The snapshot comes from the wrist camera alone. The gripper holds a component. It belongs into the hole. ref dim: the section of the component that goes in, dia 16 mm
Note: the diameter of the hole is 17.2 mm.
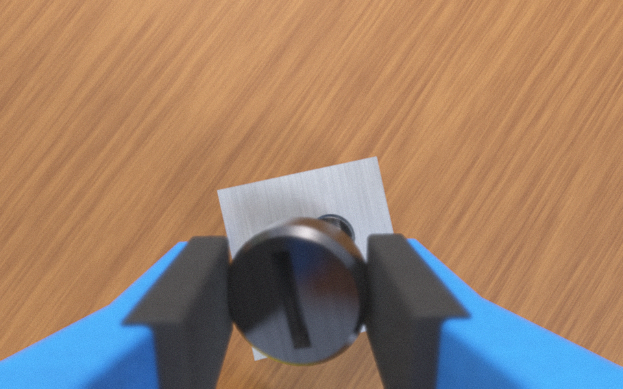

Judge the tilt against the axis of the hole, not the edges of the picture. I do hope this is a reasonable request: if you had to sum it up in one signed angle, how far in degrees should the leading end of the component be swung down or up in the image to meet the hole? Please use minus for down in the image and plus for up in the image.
-8.5°
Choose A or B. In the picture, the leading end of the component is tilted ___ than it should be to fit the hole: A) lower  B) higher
B
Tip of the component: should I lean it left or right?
Left.
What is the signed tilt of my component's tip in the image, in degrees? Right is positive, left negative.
18.0°
